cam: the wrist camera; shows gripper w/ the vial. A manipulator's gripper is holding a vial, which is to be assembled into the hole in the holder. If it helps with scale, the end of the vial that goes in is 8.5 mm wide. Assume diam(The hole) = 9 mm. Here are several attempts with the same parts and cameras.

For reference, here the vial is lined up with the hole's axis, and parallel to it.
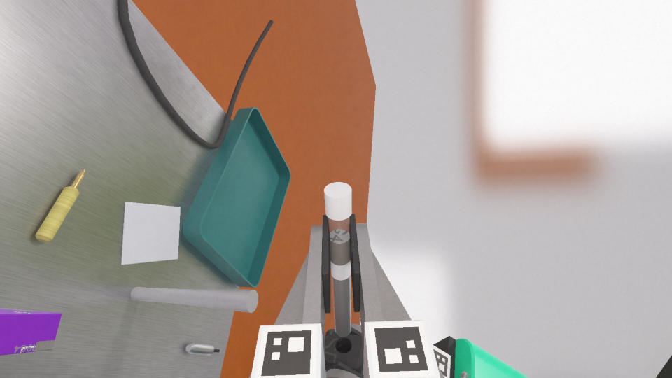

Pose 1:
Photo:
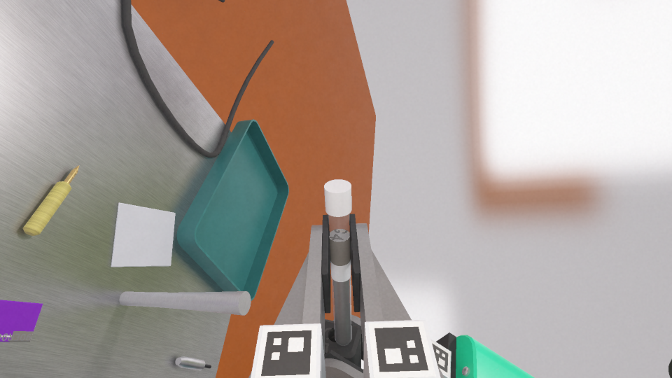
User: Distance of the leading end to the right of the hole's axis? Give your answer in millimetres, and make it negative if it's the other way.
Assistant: 3.3
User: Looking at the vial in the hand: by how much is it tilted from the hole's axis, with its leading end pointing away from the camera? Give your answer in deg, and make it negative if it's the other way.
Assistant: 0
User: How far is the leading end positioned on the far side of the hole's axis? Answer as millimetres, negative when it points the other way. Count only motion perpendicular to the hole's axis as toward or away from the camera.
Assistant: -2.9
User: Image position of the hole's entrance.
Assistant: (336, 334)

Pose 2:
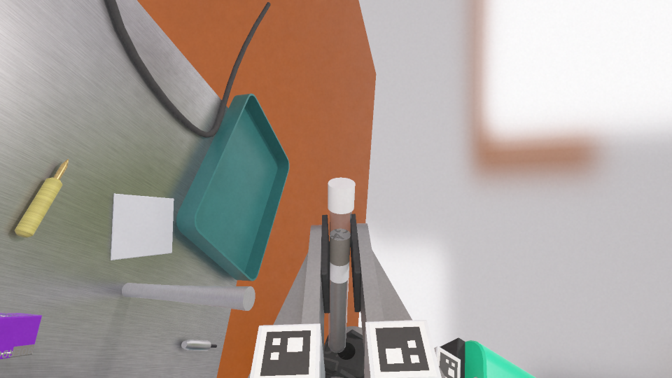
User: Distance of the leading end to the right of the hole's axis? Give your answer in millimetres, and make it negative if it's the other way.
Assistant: -4.5
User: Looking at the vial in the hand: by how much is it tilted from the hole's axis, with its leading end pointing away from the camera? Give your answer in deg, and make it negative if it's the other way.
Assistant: -10
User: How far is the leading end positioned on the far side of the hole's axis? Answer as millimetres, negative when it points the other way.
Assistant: 0.5
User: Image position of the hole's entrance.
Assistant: (346, 350)
